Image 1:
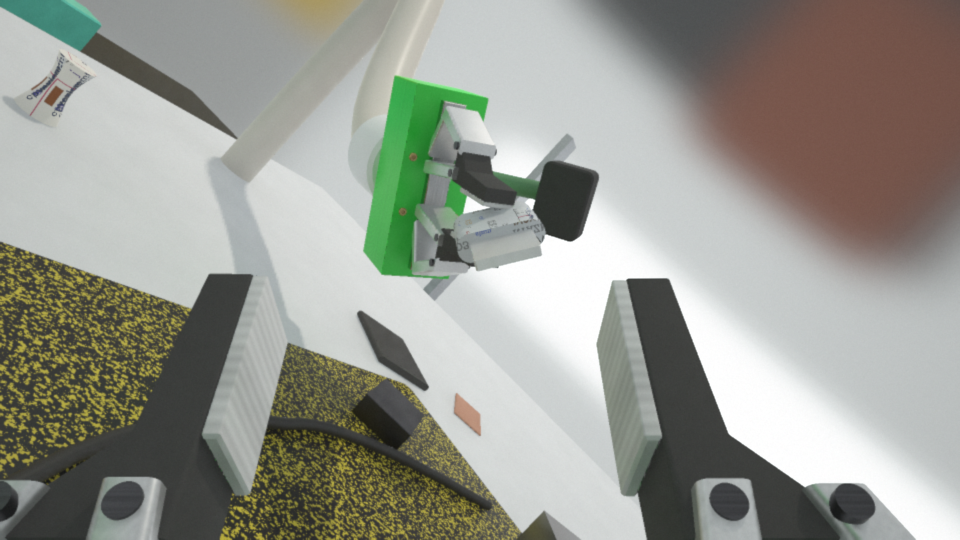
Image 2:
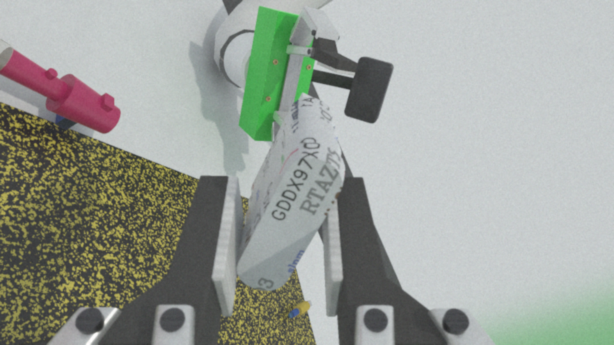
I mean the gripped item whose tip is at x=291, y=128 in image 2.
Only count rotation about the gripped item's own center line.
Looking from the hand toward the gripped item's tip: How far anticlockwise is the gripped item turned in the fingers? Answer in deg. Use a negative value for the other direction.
-25

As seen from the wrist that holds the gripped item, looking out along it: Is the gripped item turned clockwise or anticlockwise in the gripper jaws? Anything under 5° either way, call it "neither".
Clockwise

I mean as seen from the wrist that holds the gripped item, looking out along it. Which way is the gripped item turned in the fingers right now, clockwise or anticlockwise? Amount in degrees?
25° clockwise

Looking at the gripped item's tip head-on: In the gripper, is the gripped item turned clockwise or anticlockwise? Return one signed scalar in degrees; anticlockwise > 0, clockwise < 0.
25
